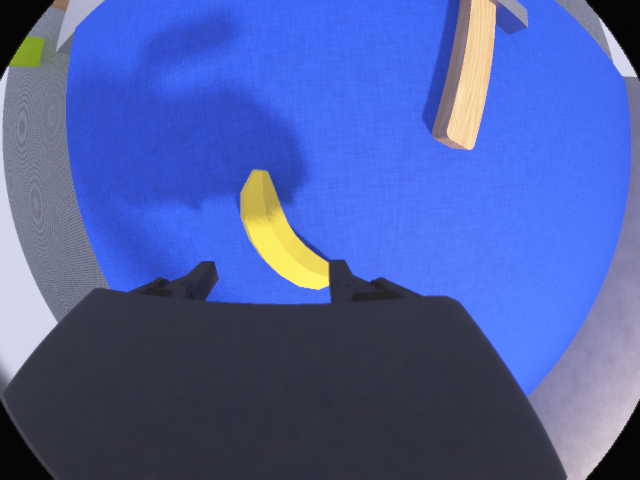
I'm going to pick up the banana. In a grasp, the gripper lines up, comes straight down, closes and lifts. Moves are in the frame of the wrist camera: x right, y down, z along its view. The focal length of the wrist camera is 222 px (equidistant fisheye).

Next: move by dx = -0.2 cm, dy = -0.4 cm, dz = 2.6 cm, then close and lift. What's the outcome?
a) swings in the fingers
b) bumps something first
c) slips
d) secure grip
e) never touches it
e

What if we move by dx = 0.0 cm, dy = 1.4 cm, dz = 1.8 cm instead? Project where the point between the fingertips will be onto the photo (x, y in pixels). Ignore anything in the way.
(276, 289)

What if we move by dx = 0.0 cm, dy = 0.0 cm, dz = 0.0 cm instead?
(269, 270)

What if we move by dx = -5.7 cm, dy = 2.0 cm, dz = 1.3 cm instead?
(192, 295)

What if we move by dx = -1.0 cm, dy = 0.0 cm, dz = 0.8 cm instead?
(255, 268)
